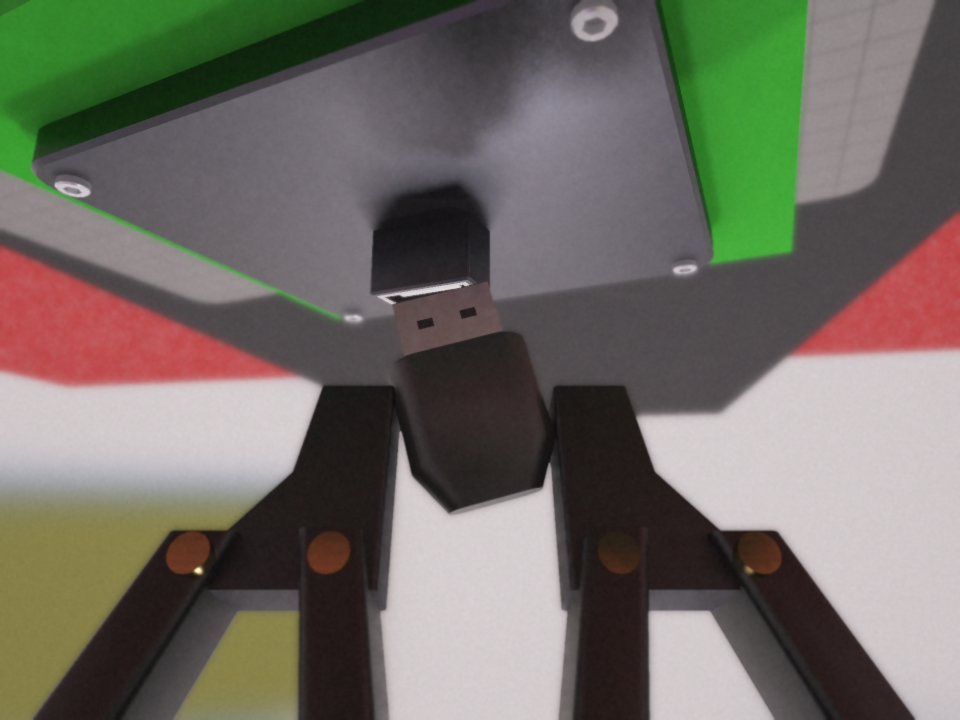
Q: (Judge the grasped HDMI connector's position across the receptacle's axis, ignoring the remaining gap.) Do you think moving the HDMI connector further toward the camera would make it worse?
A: Yes
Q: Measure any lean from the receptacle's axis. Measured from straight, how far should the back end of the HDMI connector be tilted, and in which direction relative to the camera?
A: 8°, away from the camera
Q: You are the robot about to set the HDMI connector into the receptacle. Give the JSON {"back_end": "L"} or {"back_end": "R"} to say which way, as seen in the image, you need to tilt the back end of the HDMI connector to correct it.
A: {"back_end": "L"}
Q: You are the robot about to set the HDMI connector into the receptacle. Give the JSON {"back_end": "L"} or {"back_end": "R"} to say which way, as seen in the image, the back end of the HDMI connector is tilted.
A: {"back_end": "R"}
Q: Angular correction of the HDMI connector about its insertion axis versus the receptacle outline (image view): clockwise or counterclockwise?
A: counterclockwise
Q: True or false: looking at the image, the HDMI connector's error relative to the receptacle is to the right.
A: True
